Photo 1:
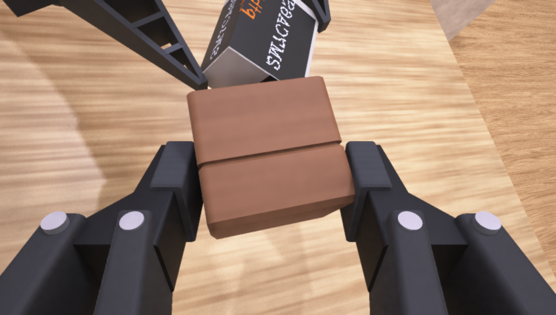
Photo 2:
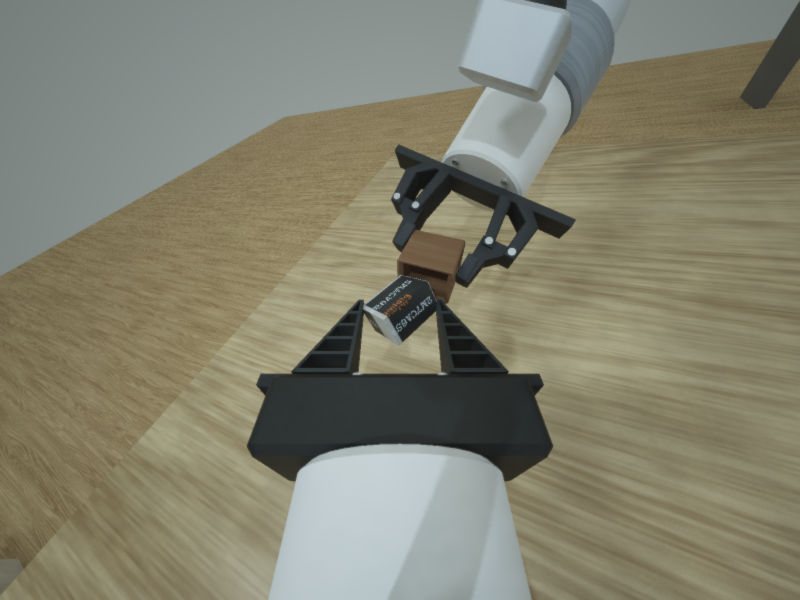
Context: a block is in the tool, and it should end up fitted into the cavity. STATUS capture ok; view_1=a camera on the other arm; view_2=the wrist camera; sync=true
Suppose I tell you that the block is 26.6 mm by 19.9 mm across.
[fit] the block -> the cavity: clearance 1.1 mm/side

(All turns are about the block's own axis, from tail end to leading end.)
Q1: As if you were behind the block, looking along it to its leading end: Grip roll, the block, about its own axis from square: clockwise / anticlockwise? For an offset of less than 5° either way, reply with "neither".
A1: Anticlockwise
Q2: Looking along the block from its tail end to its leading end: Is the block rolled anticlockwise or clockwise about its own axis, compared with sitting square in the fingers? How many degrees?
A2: Anticlockwise, 35.5°
